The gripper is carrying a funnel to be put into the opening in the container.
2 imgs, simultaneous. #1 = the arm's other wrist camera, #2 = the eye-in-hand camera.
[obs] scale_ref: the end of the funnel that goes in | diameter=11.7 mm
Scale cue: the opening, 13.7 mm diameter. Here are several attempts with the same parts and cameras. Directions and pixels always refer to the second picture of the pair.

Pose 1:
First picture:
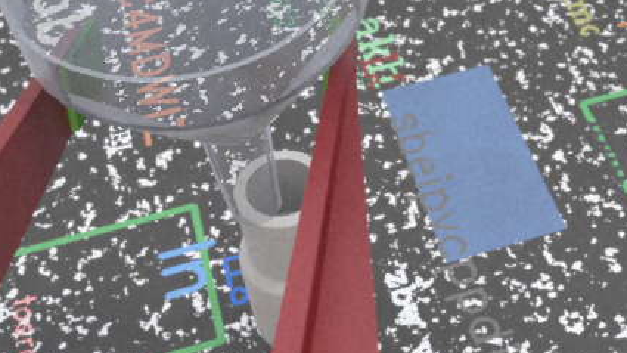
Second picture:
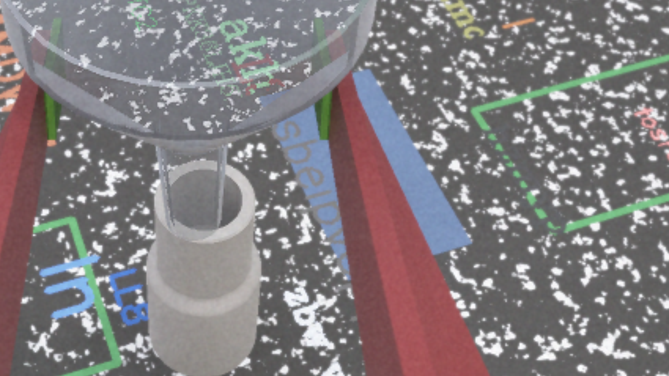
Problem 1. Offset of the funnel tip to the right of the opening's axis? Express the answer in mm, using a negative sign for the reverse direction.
-2
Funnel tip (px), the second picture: [193, 216]

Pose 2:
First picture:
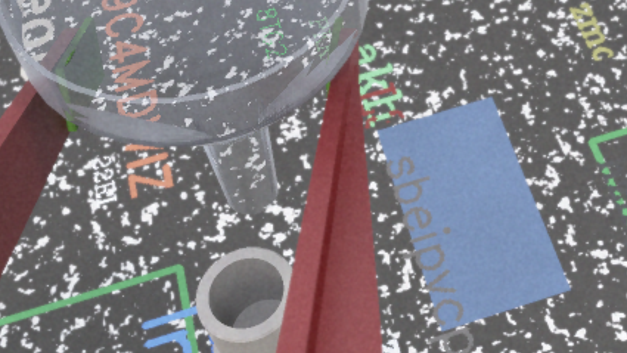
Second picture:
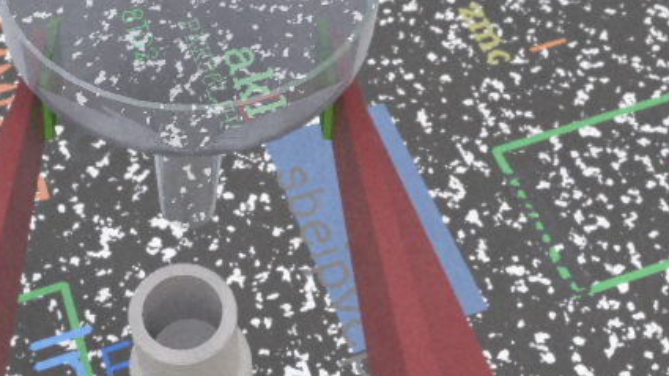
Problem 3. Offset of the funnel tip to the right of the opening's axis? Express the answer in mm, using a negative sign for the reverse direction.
4
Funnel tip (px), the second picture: [188, 204]

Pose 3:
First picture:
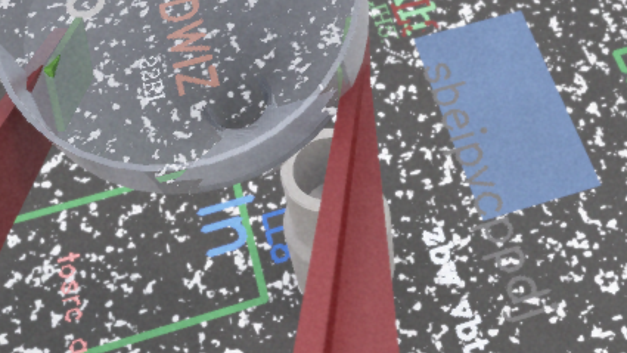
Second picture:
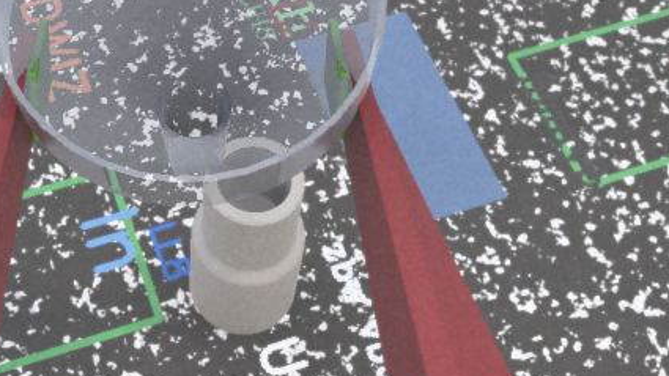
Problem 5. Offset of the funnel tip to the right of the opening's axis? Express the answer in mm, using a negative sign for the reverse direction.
-10
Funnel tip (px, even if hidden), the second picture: [196, 160]

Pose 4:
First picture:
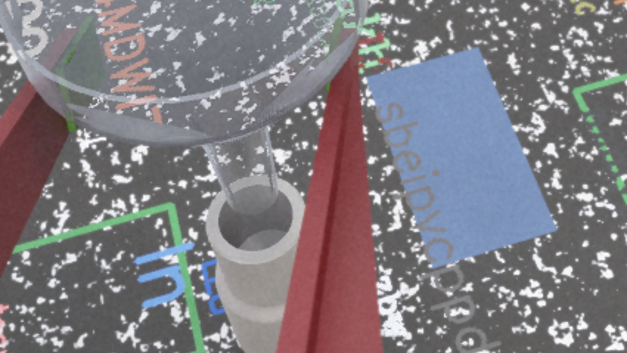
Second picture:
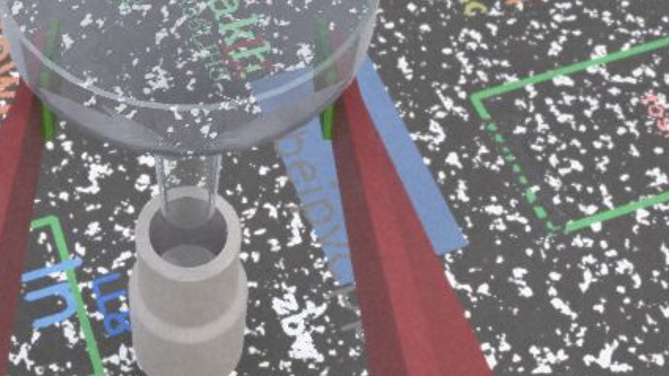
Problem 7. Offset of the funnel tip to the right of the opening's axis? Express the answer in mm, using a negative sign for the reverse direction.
0
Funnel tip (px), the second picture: [188, 204]
